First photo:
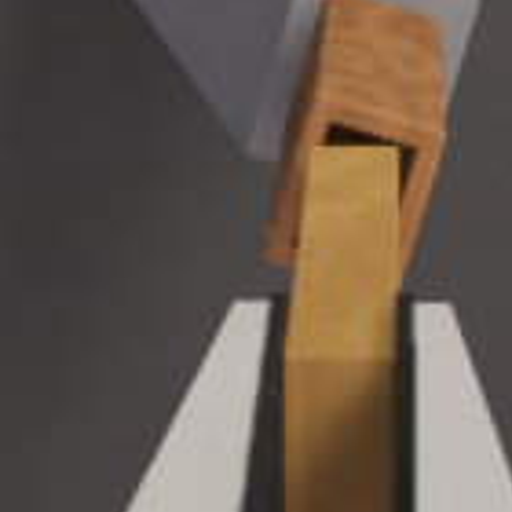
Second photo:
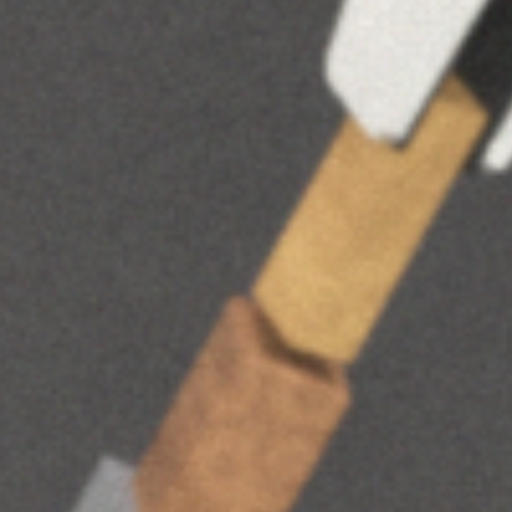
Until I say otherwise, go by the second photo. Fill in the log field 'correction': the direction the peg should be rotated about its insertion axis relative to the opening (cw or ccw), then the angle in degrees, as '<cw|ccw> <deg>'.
cw 17
